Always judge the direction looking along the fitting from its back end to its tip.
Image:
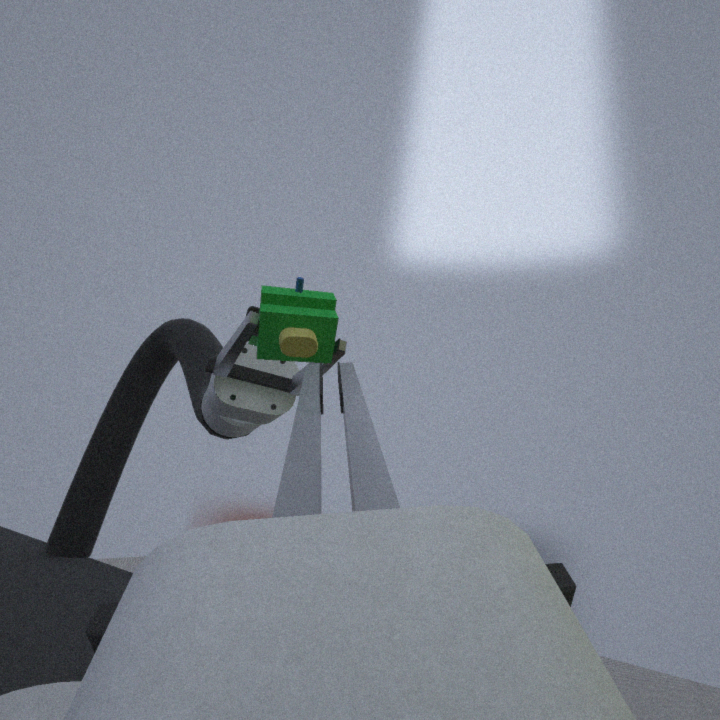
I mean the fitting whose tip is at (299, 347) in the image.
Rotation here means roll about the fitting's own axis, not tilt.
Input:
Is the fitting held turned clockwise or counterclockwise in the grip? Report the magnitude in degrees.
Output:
Clockwise, 14°

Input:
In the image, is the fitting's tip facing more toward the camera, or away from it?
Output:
Toward
